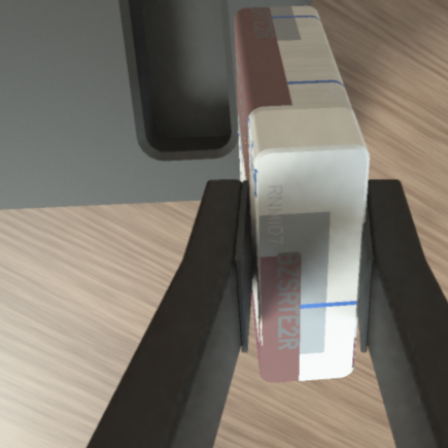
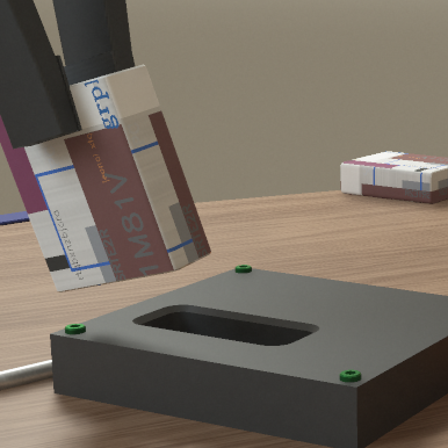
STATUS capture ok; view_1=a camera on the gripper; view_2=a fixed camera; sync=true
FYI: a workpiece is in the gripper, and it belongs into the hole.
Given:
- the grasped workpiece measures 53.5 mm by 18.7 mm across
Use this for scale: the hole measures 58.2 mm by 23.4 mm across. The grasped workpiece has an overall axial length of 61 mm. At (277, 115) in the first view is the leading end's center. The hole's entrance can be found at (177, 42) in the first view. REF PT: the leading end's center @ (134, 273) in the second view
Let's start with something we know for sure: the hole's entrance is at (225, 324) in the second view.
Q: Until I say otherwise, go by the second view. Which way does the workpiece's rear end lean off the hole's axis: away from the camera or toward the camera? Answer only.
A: away

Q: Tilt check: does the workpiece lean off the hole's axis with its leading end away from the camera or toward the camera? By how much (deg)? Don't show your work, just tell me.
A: toward, 5°

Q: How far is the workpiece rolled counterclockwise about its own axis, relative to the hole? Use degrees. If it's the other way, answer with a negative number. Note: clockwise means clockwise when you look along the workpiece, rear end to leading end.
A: -3

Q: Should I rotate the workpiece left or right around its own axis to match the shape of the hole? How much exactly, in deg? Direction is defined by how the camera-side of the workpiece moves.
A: right, 3°

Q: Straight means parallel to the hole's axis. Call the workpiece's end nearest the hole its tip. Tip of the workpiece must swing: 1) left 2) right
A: 1

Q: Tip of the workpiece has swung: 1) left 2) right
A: 2

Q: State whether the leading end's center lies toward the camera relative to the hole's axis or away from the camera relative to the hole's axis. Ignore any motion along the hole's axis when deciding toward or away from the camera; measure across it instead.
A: toward

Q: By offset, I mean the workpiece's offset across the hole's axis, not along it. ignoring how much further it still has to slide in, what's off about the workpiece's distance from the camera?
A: it's too close
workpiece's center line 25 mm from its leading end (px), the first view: (288, 171)
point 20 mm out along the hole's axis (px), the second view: (223, 266)
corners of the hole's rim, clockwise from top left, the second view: (132, 321), (177, 304), (319, 327), (279, 345)
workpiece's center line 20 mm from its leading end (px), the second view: (112, 213)
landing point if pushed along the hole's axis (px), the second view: (137, 337)
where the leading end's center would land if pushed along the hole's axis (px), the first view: (279, 98)
